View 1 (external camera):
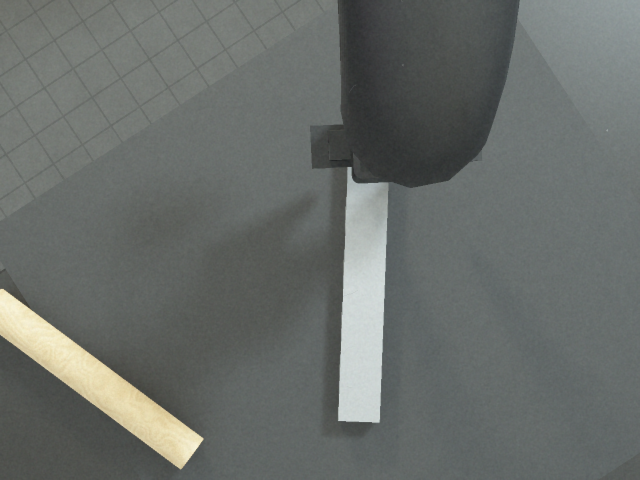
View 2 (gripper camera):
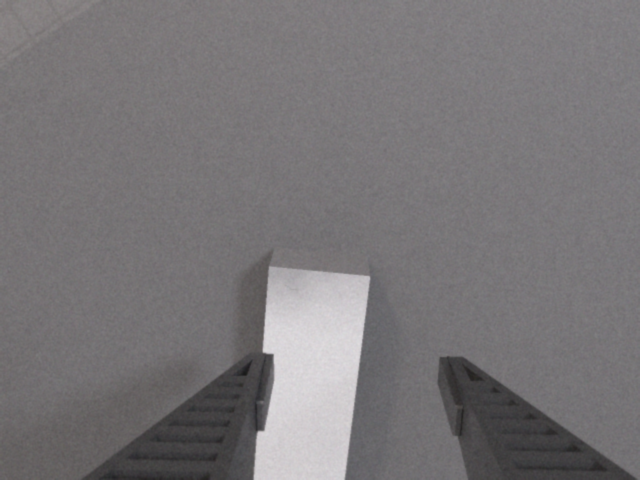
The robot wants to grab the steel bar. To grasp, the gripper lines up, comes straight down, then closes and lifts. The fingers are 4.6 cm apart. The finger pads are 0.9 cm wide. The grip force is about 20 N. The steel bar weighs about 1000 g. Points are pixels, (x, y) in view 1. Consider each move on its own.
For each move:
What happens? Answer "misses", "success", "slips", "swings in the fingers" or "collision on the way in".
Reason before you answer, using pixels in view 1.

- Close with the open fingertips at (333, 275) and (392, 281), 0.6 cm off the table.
Way in: clear.
The fingers overlap it by 1.3 cm from their tips.
Width at the pads: 3.1 cm
Once gripped, the pads press on it head-on.
Weight: about 1000 g
Center of mass: (363, 277), 0.0 cm horizontally from the middle of where it's gripped
The pads can hold that.
Answer: success

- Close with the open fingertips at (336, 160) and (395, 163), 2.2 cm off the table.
Way in: clear.
Between the pads: nothing. They close 0.3 cm short of it.
Answer: misses

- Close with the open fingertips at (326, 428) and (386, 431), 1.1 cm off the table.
Way in: clear.
Between the pads: nothing. They close 0.3 cm to the side of it.
Answer: misses

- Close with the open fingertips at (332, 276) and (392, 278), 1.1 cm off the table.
Way in: clear.
The fingers overlap it by 0.9 cm from their tips.
Width at the pads: 3.1 cm
Once gripped, the pads press on it head-on.
Weight: about 1000 g
Center of mass: (363, 277), 0.0 cm horizontally from the middle of where it's gripped
The pads can hold that.
Answer: success

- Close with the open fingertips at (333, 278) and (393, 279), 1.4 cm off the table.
Way in: clear.
The fingers overlap it by 0.6 cm from their tips.
Width at the pads: 3.1 cm
Once gripped, the pads press on it head-on.
Weight: about 1000 g
Center of mass: (363, 277), 0.1 cm horizontally from the middle of where it's gripped
The pads can hold that.
Answer: success

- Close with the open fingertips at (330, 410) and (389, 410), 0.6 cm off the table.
Way in: clear.
The fingers overlap it by 1.3 cm from their tips.
Width at the pads: 3.1 cm
Once gripped, the pads press on it head-on.
Weight: about 1000 g
Center of mass: (363, 277), 10.3 cm horizontally from the middle of where it's gripped
That's more twist than the pads can resist.
Answer: swings in the fingers
